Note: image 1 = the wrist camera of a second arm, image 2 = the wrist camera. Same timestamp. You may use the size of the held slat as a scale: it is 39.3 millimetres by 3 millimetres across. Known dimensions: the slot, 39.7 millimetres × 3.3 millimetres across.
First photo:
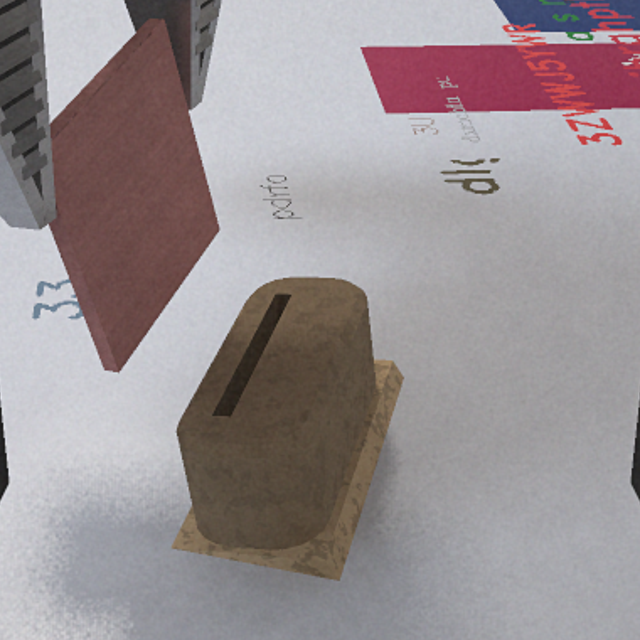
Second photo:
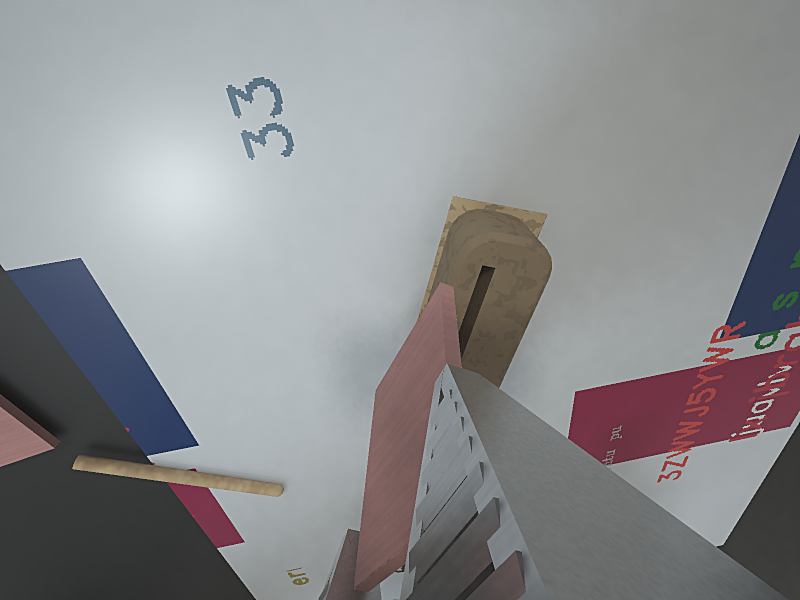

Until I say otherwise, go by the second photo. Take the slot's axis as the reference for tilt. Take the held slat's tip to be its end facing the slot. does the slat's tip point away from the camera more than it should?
no
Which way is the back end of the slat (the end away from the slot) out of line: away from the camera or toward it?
Away from the camera
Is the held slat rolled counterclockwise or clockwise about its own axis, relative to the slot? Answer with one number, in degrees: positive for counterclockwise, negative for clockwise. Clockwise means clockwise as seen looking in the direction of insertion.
-10
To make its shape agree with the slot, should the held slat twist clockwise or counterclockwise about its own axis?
Counterclockwise
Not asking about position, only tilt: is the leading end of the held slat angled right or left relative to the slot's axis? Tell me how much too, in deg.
4 degrees right
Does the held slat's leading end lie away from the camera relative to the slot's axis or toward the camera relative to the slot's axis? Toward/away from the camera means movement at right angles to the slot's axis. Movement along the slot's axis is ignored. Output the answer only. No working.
Toward
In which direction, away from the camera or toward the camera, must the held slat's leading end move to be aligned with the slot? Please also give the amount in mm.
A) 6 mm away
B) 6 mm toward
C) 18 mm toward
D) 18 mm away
A
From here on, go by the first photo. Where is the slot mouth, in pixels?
[254, 350]
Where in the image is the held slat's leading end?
[165, 296]
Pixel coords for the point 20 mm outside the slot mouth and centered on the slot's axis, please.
[238, 252]
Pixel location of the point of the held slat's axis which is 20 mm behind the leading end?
[137, 206]
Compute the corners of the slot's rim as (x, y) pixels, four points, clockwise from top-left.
[275, 293], [292, 294], [230, 416], [211, 415]
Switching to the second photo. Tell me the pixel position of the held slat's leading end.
[409, 344]
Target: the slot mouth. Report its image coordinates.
[464, 333]
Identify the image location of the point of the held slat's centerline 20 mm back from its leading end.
[407, 418]
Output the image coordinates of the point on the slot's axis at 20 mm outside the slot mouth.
[477, 384]
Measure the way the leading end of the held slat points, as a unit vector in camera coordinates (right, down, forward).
[0.04, -0.64, 0.77]
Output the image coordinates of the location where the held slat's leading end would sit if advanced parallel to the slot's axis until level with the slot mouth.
[408, 320]
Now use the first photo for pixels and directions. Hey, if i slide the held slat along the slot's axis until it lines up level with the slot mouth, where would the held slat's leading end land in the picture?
[175, 345]
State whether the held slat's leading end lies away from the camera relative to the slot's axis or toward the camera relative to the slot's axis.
Away
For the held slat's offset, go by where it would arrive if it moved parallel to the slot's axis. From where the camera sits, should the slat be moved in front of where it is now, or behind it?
in front
